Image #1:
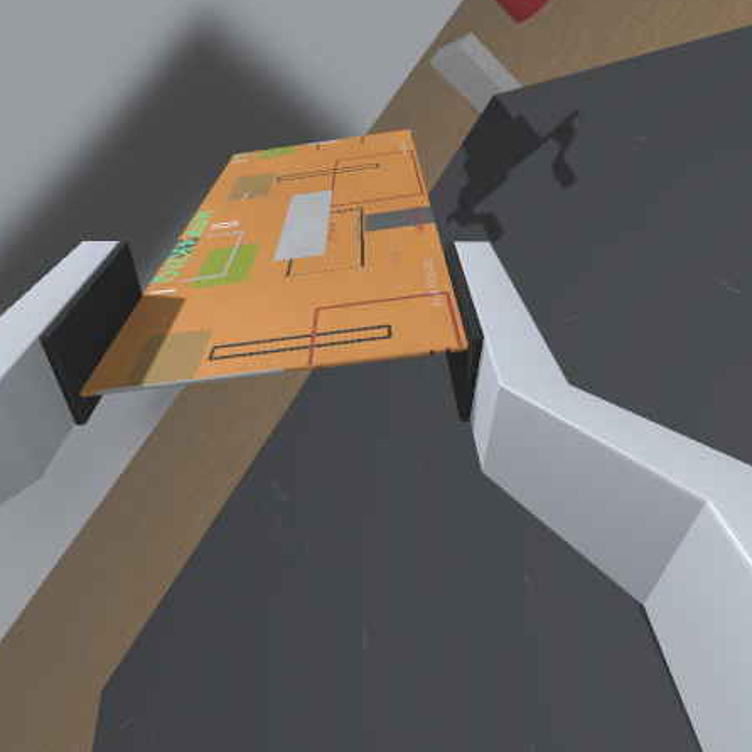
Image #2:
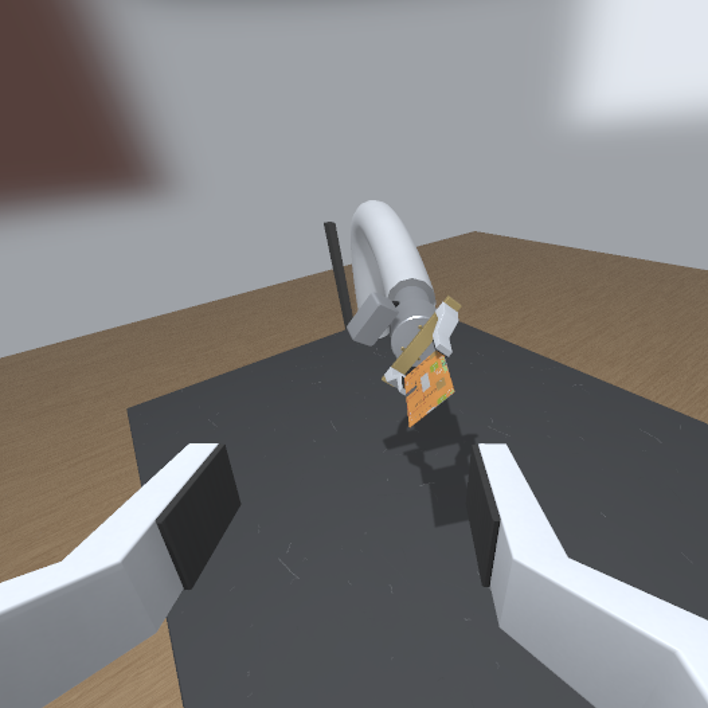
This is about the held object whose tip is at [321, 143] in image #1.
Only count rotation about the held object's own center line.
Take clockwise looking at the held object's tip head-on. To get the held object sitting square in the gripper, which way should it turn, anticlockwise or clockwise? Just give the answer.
anticlockwise
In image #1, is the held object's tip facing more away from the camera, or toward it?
away
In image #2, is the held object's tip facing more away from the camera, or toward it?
toward
